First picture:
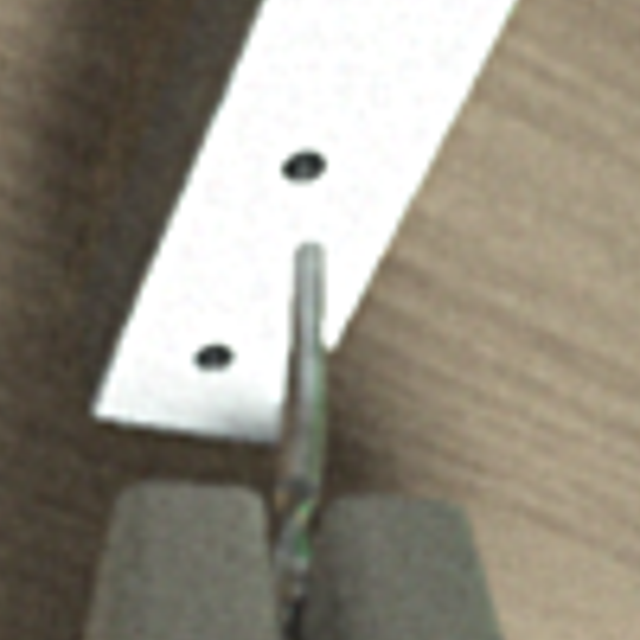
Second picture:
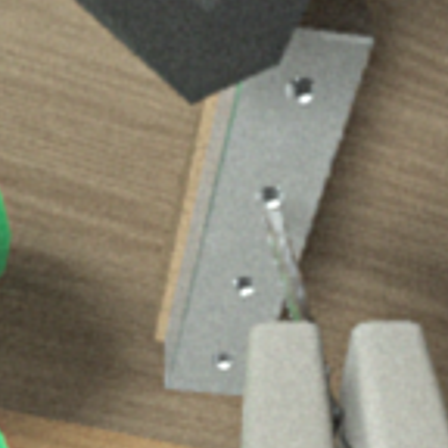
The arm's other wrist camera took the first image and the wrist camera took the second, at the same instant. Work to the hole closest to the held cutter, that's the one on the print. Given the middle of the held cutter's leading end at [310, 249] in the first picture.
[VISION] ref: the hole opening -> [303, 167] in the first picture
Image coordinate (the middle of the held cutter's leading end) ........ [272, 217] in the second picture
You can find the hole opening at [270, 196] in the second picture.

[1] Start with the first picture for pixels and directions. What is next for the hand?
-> Swing the held cutter's tail end 8° to the right, pivoting on its leading end. Move the held cutter 0.5 mm to the right and 1.9 mm toward the viewer. Then slide it straight in.
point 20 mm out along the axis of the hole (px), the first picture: [332, 347]
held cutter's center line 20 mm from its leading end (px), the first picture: [299, 440]
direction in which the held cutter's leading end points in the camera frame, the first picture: [0.14, -0.78, 0.61]
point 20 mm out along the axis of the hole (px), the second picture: [277, 283]
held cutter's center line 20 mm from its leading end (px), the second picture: [299, 306]
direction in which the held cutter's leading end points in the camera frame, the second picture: [-0.14, -0.76, 0.63]
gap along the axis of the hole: 7.3 mm
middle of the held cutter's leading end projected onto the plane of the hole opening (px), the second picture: [270, 187]
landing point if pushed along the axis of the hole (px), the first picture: [300, 187]
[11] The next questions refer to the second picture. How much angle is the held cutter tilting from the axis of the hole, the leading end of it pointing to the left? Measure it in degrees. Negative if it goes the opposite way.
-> 8
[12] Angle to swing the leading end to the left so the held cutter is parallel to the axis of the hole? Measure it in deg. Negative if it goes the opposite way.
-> -8
